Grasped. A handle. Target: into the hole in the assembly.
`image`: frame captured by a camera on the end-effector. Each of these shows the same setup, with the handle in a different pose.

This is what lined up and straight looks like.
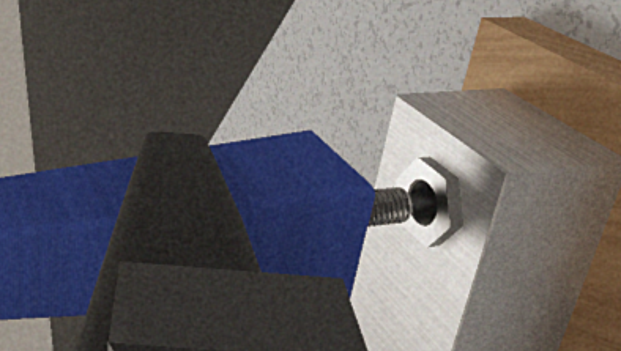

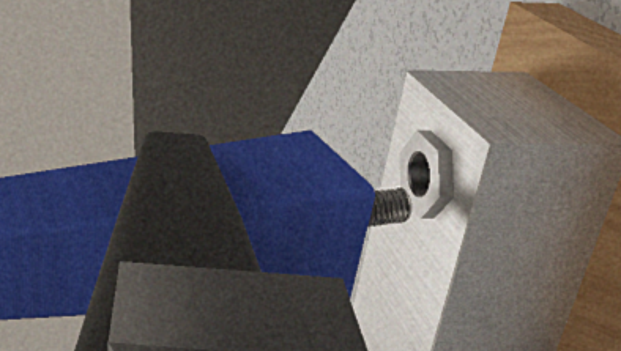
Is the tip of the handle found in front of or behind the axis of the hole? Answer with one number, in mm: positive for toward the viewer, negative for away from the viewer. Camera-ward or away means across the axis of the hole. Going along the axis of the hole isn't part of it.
2.9
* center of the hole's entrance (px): [418, 174]
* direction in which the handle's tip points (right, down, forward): [0.95, -0.05, 0.32]
